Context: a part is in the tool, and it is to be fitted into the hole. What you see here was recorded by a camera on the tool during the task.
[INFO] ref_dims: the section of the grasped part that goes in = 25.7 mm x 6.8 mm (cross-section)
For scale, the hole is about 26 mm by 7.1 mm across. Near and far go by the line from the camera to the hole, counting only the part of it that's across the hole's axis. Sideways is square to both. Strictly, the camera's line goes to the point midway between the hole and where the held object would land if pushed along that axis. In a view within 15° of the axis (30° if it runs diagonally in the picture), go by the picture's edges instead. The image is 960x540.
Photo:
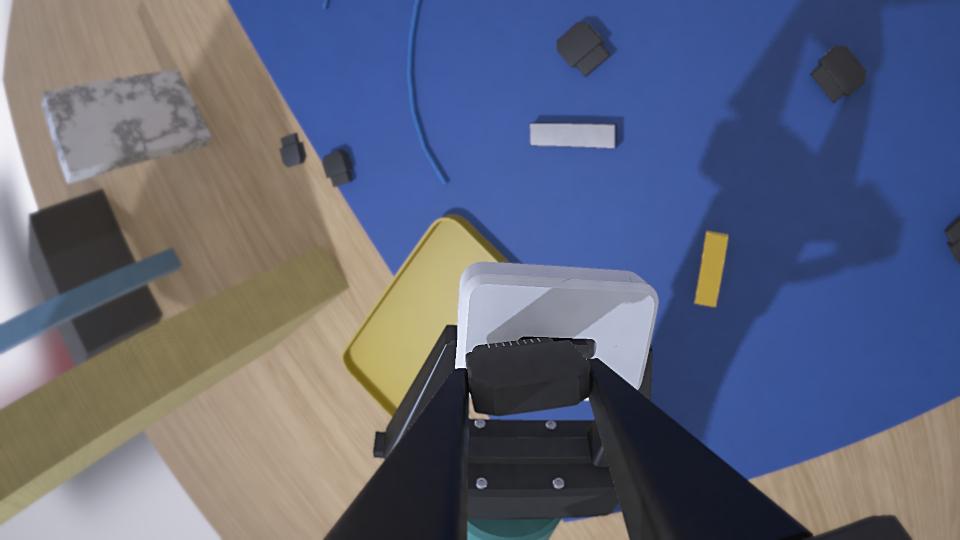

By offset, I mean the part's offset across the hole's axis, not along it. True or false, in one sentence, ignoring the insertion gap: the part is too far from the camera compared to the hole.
False, it is not too far from the camera.
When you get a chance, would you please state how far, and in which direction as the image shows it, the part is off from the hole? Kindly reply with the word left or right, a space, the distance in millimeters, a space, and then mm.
left 13.0 mm
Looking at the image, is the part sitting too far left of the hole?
Yes
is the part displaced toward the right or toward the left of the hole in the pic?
toward the left
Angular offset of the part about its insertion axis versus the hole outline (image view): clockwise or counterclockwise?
counterclockwise
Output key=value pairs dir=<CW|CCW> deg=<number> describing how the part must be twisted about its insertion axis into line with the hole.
dir=CW deg=9
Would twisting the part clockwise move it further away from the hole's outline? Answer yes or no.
No
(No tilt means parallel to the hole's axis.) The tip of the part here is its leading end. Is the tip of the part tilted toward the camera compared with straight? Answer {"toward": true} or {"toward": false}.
{"toward": false}
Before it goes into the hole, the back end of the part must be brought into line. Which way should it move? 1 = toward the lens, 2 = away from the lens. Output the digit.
2
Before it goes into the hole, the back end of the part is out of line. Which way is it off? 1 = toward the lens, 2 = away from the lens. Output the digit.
1
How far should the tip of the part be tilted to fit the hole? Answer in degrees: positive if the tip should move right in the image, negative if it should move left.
+5°
